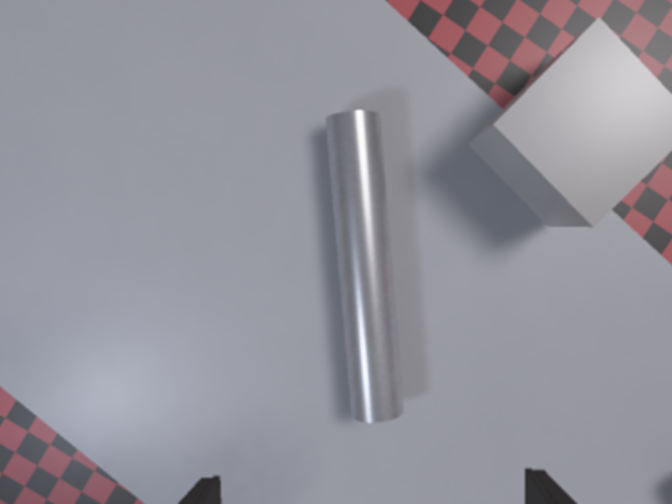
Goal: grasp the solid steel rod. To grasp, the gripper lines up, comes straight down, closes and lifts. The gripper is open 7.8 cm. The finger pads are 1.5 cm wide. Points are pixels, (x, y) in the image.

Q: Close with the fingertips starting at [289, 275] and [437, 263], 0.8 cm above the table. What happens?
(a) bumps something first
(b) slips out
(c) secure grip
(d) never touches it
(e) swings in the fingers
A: c
